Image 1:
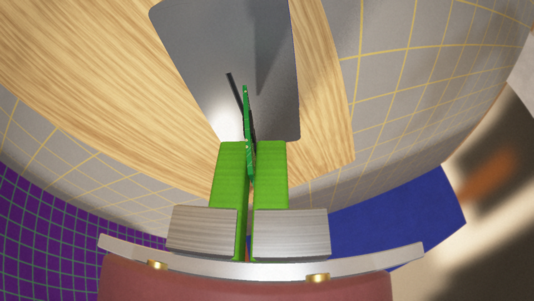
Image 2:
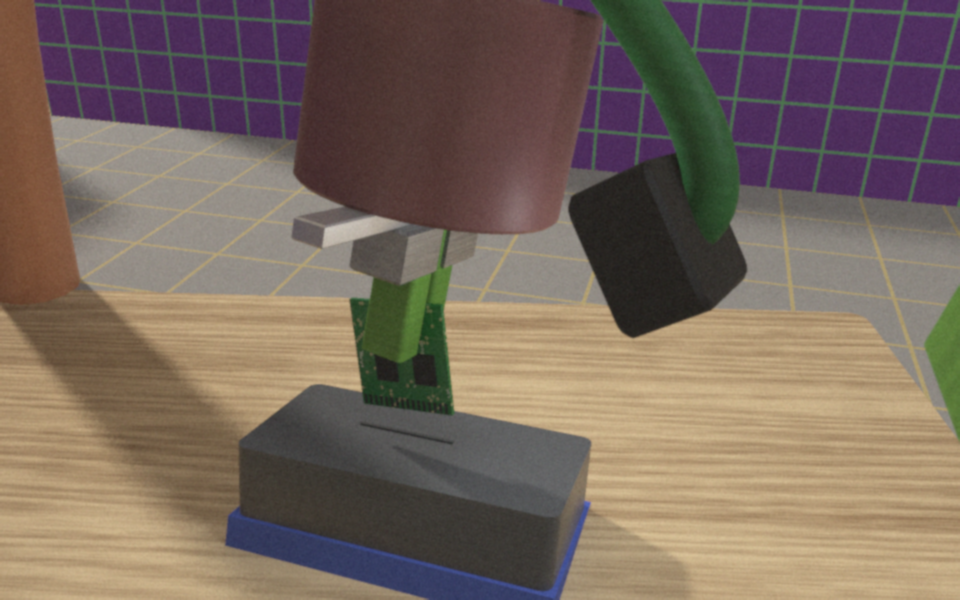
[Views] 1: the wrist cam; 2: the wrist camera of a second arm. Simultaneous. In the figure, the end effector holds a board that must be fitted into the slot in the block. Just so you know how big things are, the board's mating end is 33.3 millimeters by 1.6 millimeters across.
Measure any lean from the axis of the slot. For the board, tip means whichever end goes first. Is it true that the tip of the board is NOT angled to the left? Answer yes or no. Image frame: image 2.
yes

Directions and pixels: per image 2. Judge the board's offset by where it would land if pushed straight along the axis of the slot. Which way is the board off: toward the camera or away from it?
Toward the camera, 7.5 mm.

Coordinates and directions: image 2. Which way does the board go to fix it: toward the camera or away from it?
Away from the camera, 7.5 mm.

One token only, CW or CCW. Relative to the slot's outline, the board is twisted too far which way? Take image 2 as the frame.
CW

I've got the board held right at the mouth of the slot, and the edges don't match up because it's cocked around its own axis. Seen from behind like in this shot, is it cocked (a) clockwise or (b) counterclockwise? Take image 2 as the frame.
a

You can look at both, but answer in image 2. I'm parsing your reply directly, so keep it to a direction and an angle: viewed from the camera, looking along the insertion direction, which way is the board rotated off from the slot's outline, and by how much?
clockwise 8°
